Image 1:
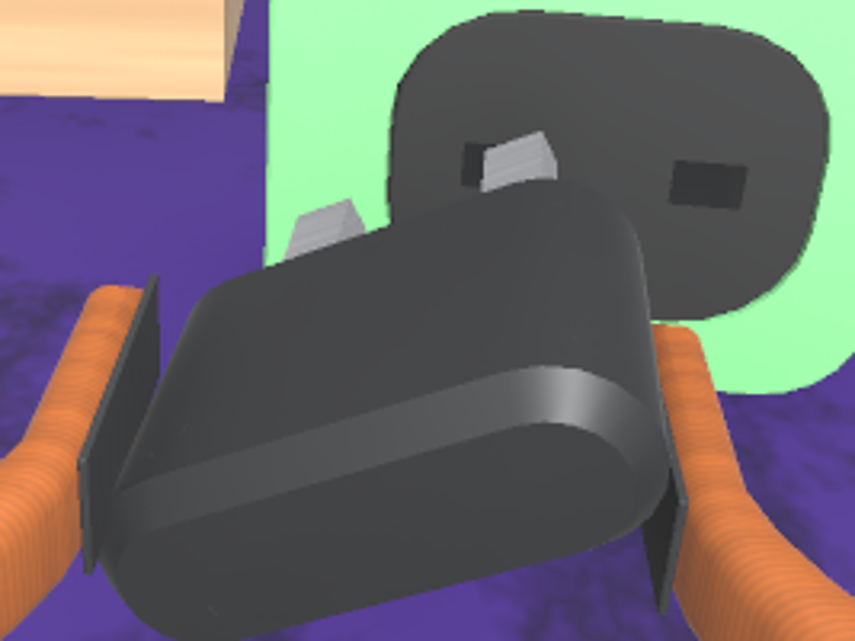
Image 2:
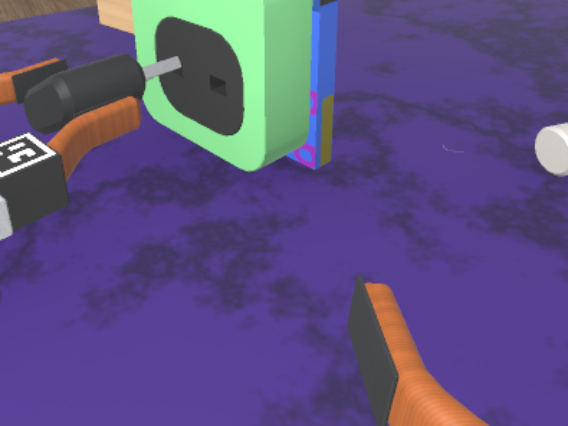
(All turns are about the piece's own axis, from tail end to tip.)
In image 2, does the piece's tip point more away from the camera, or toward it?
Away

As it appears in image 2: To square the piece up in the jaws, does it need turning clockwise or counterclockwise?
Clockwise

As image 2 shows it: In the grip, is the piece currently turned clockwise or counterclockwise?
Counterclockwise

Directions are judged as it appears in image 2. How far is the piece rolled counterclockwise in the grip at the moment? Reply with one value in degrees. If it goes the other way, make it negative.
28
